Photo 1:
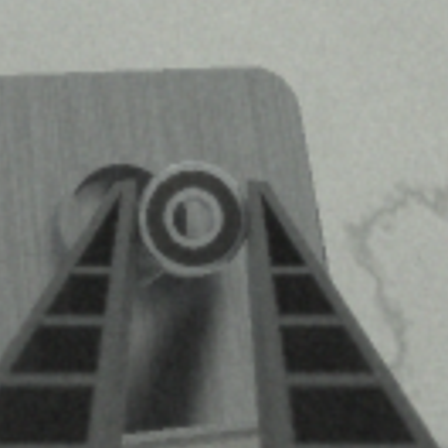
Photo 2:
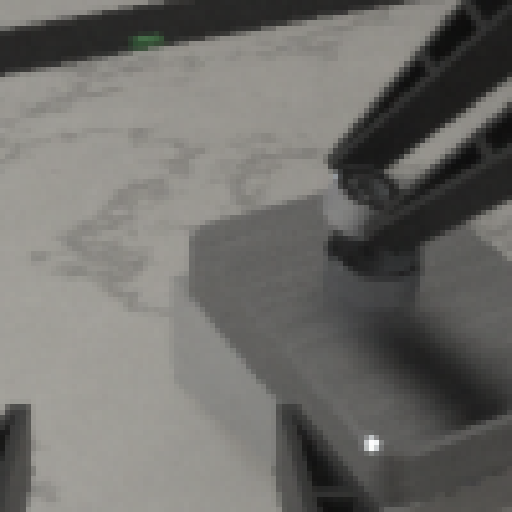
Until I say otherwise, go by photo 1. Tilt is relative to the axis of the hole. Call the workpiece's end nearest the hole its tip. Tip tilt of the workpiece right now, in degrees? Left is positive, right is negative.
-8°
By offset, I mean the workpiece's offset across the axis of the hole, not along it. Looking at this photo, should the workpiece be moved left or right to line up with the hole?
It should be moved left.
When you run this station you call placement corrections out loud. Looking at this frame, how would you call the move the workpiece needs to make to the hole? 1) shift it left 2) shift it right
1
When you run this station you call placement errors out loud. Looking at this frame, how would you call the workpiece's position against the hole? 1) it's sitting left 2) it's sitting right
2
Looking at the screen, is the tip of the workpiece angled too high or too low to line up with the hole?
Too high
